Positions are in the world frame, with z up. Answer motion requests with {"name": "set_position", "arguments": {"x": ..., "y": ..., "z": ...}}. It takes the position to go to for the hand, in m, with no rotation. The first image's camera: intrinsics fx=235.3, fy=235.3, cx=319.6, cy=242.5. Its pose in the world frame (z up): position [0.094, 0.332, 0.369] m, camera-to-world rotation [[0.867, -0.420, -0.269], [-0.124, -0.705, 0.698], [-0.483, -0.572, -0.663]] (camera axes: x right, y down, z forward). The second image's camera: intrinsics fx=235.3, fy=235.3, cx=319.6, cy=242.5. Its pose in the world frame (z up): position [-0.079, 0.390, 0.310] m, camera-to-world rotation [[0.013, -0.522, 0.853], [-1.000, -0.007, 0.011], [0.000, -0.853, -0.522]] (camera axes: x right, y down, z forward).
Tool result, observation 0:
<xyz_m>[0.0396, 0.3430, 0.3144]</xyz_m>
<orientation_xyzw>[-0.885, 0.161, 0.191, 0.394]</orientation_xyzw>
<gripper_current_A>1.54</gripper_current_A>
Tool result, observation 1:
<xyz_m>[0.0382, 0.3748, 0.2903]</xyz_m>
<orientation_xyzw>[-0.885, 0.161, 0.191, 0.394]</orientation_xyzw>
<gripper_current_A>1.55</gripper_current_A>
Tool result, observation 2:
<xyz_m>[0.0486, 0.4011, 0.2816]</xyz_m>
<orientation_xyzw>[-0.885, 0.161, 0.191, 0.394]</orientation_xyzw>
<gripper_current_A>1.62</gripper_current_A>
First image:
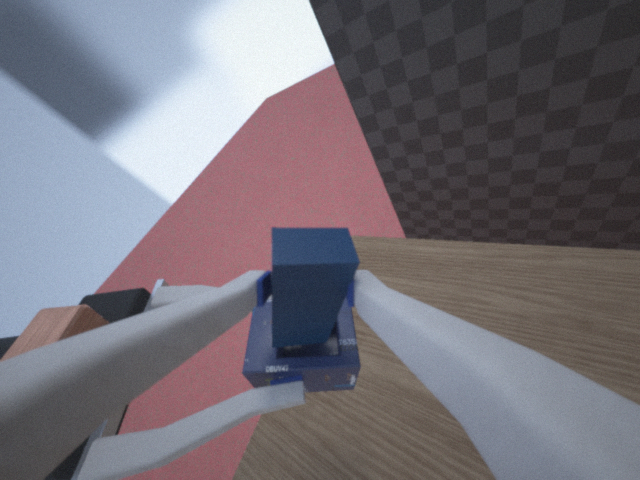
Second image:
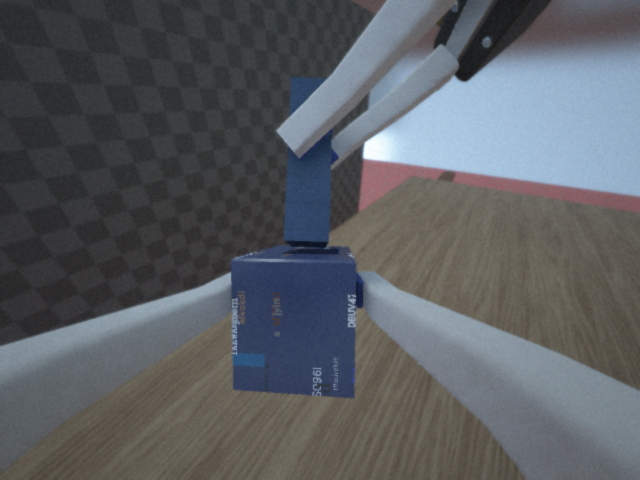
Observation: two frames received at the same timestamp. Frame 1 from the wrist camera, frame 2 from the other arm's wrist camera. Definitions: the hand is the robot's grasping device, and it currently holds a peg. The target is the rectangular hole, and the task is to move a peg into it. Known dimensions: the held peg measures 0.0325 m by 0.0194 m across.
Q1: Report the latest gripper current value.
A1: 1.62 A
